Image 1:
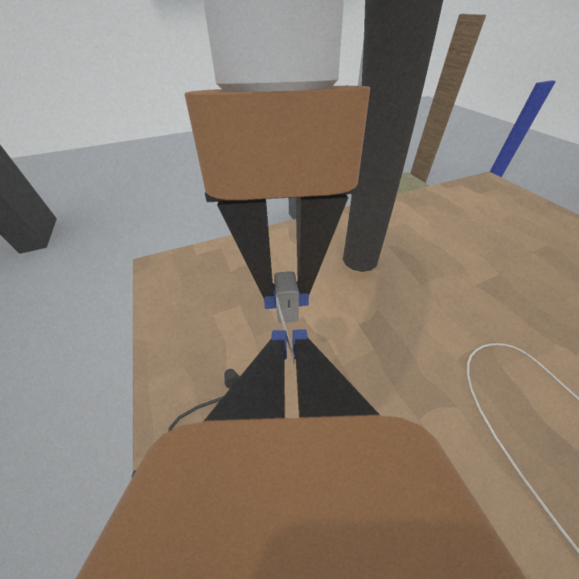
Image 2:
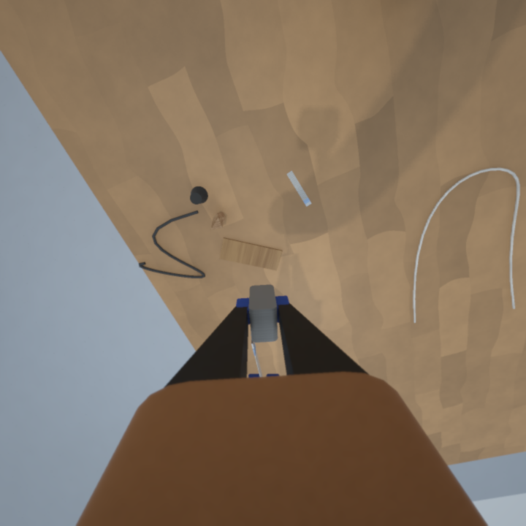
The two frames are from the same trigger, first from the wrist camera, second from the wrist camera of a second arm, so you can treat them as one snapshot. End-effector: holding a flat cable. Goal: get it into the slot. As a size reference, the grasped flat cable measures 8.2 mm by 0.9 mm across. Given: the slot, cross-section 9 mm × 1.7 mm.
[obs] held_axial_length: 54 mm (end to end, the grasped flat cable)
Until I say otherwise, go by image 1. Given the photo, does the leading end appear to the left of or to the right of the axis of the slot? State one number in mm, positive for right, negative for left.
-8.8

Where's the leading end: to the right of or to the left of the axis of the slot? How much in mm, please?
8.8 mm left

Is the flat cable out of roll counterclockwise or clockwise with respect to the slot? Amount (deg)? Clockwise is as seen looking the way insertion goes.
Can't tell exactly from this view: somewhere between 22° clockwise and 8° counterclockwise. A closer look or another angle would help.
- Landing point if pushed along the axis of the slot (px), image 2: (252, 339)
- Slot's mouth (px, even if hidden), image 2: (265, 330)
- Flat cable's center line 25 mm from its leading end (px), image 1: (283, 323)
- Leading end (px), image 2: (252, 339)
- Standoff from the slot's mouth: 0.3 mm
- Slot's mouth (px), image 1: (288, 304)

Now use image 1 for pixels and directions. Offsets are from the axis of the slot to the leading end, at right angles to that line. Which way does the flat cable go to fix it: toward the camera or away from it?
Away from the camera, 8.1 mm.

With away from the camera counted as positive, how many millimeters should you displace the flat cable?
8.1 mm

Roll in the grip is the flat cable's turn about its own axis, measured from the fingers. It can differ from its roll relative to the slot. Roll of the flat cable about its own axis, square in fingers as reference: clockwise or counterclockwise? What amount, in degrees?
Hard to tell from this view: probably between 19° clockwise and 12° counterclockwise. A closer look or another angle would help.
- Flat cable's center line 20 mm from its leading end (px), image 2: (257, 362)
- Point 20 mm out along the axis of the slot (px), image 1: (291, 323)
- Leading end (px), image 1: (276, 297)
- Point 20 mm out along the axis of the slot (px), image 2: (266, 354)
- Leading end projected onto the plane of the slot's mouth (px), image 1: (276, 297)

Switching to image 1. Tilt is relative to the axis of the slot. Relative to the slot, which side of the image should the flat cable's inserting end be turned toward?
Right

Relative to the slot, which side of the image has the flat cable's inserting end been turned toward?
Left
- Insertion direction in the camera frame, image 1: [-0.09, -0.65, 0.75]
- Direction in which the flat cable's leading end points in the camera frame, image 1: [-0.23, -0.65, 0.72]

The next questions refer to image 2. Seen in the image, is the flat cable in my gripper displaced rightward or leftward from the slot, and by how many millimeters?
Leftward, 9.3 mm

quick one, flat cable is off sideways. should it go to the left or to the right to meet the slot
to the right
